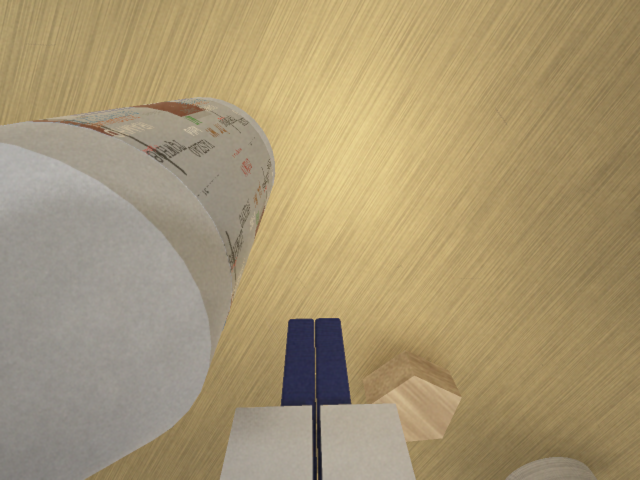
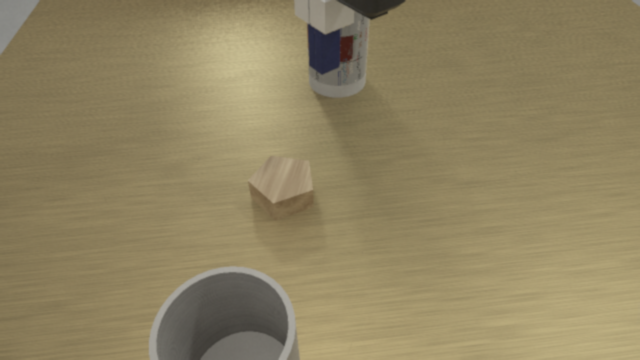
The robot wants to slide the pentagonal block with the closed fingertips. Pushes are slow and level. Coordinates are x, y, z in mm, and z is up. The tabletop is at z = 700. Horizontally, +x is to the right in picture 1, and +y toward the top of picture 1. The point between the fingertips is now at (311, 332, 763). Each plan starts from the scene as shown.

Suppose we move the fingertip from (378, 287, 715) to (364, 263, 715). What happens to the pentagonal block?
It slides, and turns counterclockwise by about 30° (seen from above).

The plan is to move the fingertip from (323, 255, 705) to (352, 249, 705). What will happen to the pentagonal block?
It slides along with almost no turn.

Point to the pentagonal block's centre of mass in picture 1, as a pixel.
(410, 398)

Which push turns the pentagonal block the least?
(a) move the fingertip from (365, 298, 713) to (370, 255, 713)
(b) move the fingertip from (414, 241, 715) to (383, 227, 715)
(a)

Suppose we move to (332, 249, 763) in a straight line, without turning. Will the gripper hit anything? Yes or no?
No

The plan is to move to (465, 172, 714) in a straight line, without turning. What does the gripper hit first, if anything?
The mug

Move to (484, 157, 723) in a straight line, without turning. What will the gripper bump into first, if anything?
The mug
